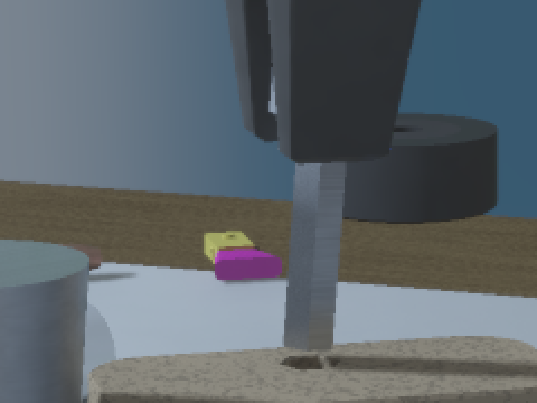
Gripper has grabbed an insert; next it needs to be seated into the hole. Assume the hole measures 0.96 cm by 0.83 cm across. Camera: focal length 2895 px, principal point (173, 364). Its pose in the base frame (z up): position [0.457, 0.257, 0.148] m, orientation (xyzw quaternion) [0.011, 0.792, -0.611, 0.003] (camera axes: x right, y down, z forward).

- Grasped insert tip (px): (307, 344)
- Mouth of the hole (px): (310, 362)
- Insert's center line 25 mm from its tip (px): (318, 192)
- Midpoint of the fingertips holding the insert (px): (314, 148)
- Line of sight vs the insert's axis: 76°
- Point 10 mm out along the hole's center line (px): (309, 302)
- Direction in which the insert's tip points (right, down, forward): [-0.06, 0.97, 0.24]
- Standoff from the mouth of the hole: 2.8 mm
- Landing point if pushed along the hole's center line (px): (308, 361)
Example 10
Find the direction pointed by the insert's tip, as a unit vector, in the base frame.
[0.08, 0.01, -1.00]
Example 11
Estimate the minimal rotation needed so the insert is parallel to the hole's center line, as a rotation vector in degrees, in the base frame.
[-1, 4, 0]
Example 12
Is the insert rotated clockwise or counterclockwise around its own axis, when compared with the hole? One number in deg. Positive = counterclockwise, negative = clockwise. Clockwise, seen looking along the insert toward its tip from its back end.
+15
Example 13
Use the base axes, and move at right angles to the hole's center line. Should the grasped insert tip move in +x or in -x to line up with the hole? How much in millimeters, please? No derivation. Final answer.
-x, 0.3 mm
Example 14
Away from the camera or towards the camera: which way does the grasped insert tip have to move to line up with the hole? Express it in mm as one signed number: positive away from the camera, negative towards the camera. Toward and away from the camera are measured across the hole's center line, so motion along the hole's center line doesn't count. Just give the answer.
-0.8
